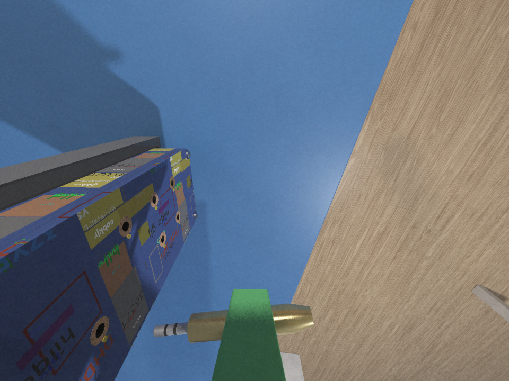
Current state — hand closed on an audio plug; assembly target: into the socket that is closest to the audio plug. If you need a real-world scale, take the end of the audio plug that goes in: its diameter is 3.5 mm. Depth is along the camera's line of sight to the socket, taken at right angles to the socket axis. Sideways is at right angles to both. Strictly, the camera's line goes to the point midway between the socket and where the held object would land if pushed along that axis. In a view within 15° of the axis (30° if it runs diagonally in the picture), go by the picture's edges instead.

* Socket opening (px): [100, 330]
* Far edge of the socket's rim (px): [104, 330]
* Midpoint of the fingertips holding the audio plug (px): [250, 306]
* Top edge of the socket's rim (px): [103, 323]
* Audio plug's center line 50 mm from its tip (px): [295, 317]
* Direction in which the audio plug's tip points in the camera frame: [-0.99, 0.15, 0.08]
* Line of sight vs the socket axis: 58 degrees
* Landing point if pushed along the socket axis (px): [104, 330]
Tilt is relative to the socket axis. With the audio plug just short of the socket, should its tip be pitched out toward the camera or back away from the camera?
Out toward the camera
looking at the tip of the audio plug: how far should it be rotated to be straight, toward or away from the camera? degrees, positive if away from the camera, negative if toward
-9°
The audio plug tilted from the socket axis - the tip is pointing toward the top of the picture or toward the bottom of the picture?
Down
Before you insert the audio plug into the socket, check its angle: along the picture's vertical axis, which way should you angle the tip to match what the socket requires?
Up
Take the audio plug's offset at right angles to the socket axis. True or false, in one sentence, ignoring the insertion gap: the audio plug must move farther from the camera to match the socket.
False, it must not move farther from the camera.
